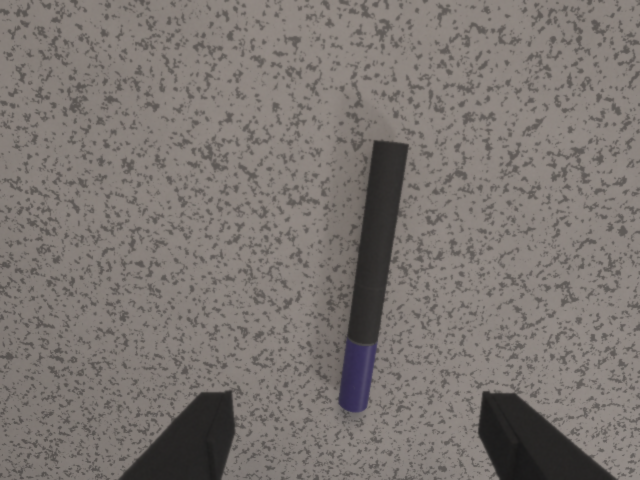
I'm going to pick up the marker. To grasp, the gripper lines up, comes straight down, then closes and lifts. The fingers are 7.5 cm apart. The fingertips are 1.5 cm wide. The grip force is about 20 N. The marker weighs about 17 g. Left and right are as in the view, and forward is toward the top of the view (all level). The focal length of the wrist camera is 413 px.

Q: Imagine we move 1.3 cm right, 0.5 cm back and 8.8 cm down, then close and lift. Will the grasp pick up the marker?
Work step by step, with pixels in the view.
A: Open fingertips: [298, 302] and [444, 302]
Their height above the table: 0.5 cm
Way in: clear.
The fingers overlap it by 1.1 cm from their tips.
Width at the pads: 1.7 cm
Once gripped, the pads press on it head-on.
Weight: about 17 g
Center of mass: [370, 285], 1.1 cm horizontally from the middle of where it's gripped
The pads can hold that.
Answer: Yes.
